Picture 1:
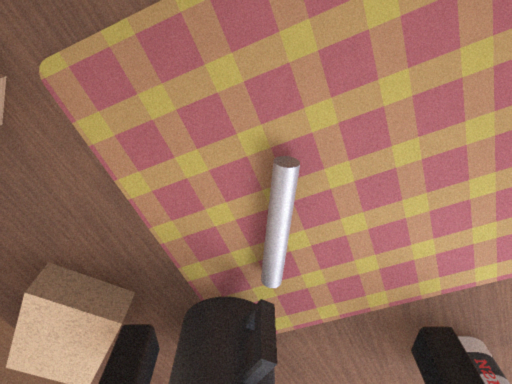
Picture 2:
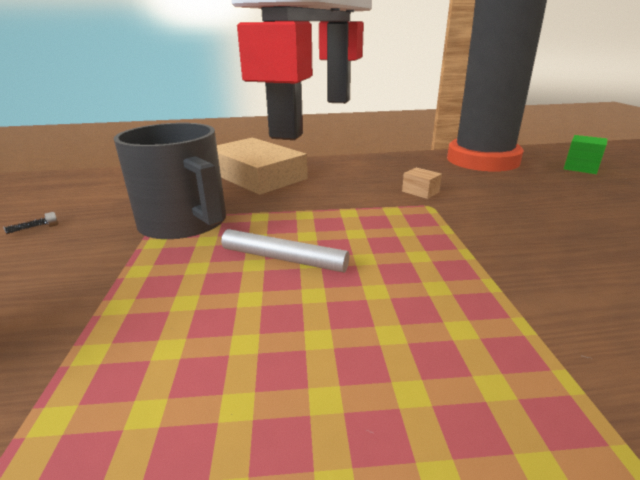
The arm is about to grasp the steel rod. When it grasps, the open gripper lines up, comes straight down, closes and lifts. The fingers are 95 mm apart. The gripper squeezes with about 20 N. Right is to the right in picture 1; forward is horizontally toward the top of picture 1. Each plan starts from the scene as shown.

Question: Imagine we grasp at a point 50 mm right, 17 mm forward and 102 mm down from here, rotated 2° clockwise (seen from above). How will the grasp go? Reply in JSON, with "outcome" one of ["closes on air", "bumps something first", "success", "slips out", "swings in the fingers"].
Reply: {"outcome": "bumps something first"}

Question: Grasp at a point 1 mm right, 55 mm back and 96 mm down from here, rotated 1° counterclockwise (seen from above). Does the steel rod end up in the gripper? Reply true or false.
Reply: false

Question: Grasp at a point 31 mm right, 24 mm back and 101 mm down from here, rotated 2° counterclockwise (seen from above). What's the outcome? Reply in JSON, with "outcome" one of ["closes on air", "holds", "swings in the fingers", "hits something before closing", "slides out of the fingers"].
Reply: {"outcome": "holds"}
